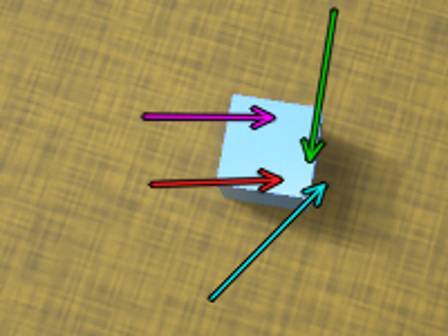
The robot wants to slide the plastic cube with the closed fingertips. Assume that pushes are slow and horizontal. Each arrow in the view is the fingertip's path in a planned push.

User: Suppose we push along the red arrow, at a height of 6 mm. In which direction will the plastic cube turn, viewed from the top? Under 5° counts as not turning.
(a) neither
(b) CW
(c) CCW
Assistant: c
